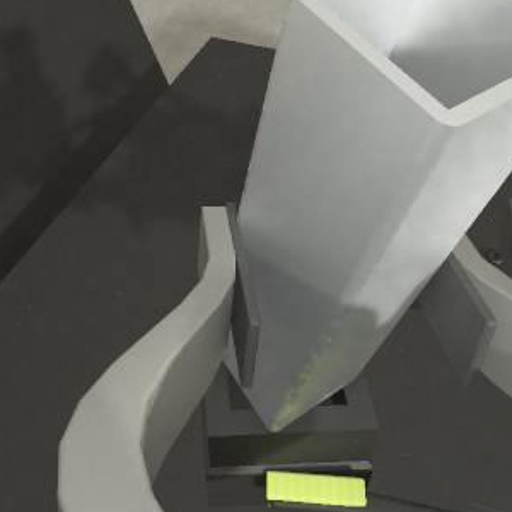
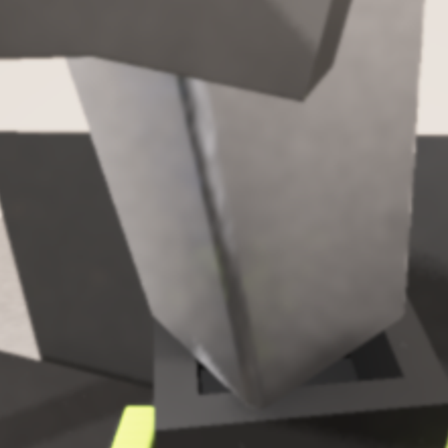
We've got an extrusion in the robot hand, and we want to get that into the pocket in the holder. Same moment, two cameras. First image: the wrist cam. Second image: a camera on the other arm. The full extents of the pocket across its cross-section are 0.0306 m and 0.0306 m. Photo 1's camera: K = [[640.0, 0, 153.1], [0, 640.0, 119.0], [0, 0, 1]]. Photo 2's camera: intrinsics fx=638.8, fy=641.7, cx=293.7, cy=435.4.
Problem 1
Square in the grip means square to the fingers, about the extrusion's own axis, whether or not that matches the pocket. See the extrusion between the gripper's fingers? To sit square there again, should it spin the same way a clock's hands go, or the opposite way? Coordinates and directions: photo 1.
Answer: It should spin the same way as a clock's hands, by 30°.
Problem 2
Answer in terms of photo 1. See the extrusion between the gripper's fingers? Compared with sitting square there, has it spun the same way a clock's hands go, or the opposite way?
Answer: It has spun the opposite way to a clock's hands, by 30°.
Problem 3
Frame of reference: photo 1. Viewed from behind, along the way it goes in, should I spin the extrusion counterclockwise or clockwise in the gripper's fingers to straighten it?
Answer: clockwise
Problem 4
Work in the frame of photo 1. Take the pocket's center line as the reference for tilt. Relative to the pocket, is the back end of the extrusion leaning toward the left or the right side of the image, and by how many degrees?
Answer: Toward the right side, 8 degrees
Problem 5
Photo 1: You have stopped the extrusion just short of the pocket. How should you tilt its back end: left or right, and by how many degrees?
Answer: Left, 8°
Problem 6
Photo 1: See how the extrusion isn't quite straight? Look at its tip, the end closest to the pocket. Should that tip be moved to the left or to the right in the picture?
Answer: Right
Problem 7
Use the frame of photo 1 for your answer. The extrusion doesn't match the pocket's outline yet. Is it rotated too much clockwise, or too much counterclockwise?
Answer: It's rotated too much counterclockwise.
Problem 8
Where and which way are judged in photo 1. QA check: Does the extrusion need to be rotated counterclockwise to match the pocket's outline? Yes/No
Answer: No
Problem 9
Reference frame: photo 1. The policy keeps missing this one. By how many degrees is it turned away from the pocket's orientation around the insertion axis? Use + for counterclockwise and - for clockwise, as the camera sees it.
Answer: 30°
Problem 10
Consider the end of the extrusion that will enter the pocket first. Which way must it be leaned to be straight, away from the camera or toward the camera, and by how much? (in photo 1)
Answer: Toward the camera, 5°
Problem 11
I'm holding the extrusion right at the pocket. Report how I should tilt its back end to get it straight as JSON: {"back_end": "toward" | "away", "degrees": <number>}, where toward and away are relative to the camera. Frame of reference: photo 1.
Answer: {"back_end": "away", "degrees": 5}
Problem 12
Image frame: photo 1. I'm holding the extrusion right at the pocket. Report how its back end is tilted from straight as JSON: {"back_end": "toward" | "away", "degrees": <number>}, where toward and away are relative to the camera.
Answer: {"back_end": "toward", "degrees": 5}
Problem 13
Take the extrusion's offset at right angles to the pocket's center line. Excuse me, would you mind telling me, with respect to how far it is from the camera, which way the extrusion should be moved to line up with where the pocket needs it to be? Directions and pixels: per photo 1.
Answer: Farther from the camera
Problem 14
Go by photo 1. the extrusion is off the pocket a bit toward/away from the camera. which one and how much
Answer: toward, 2.1 mm
